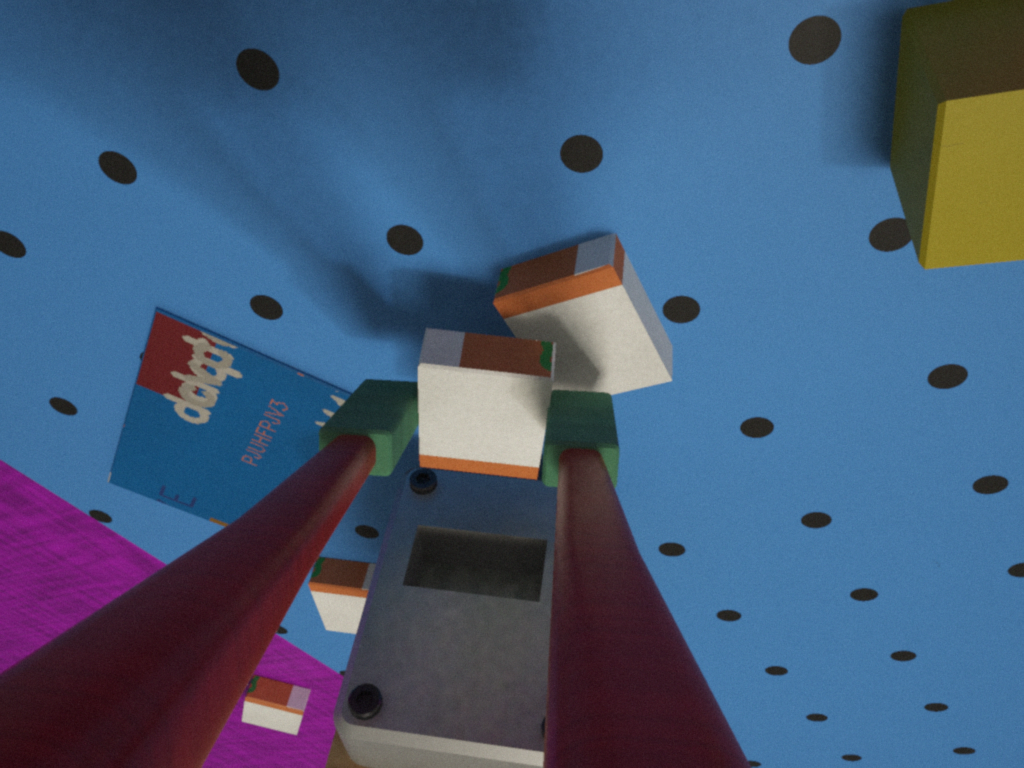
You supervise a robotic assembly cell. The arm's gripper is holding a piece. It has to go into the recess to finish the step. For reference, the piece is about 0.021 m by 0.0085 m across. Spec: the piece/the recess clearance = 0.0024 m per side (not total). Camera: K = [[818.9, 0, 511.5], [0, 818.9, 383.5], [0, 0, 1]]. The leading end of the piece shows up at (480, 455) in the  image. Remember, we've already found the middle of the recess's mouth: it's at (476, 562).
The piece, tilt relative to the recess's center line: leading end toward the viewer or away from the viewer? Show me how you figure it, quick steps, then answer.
If it were straight, the piece would be seen about 38° from end-on
It's seen about 36° from end-on
Its back end leans 38 - 36 = 2° toward the viewer, so its leading end points away from the viewer
Answer: Away
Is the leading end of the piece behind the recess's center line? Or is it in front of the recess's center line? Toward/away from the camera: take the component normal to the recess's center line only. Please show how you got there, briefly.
Leading end at (480, 455), recess at (476, 562)
Gap along the axis ≈ 19.5 mm
Pushed straight in, it lands at (484, 514)
Its miss has a component of 46.2 px away from the viewer
Scale that way ≈ 4.41 px/mm
Offset = 46.2 / 4.41 = 10.5 mm
Answer: Behind
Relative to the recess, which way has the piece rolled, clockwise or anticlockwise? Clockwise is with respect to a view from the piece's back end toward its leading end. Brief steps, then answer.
Across its leading end, its midline runs from (425, 449) to (535, 461)
Matched to the recess, that would run from (426, 446) to (535, 463)
So it's rolled about 3° anticlockwise
Answer: Anticlockwise
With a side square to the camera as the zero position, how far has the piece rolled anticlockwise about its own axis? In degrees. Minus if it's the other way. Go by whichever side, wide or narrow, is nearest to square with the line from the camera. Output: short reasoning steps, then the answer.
Across its leading end, its midline runs from (425, 449) to (535, 461)
Square to the camera, that would run from (425, 451) to (535, 459)
So it's rolled about 3° clockwise
Answer: -3
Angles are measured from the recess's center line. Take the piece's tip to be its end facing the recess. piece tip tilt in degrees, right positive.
-5
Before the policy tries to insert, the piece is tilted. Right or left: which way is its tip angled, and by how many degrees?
Left, 5 degrees
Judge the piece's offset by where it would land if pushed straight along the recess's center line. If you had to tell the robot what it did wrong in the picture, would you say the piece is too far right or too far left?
I'd say it's too far right.
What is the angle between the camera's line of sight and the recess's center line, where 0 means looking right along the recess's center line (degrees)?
30
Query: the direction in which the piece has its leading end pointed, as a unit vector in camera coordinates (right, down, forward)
[-0.07, 0.65, 0.76]
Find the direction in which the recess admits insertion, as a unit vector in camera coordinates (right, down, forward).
[0.01, 0.68, 0.74]
